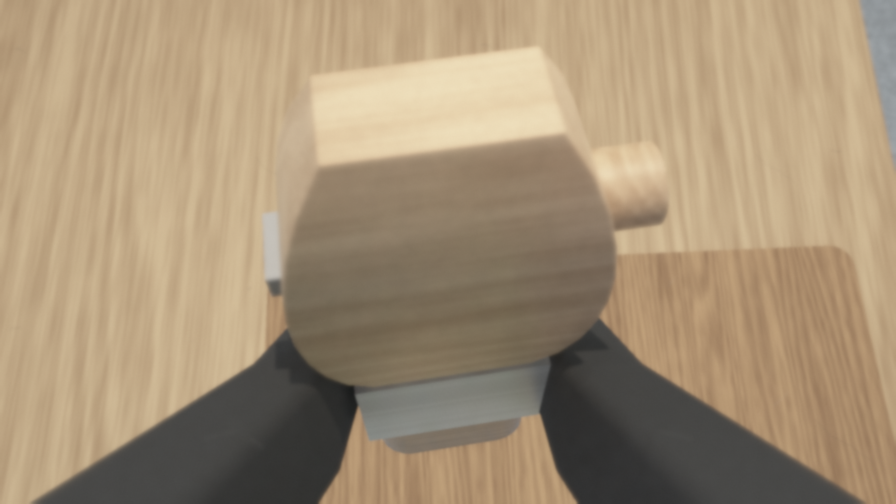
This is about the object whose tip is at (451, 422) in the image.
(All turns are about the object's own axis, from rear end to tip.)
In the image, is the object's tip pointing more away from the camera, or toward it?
away

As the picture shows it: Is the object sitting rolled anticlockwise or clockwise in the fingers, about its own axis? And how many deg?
anticlockwise, 9 degrees
